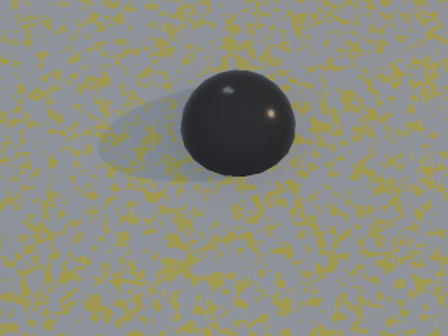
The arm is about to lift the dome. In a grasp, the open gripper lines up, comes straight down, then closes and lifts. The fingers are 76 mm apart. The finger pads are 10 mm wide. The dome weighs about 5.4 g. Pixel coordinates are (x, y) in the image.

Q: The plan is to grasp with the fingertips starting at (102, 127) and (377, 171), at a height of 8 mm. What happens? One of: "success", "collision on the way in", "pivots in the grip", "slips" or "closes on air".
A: slips
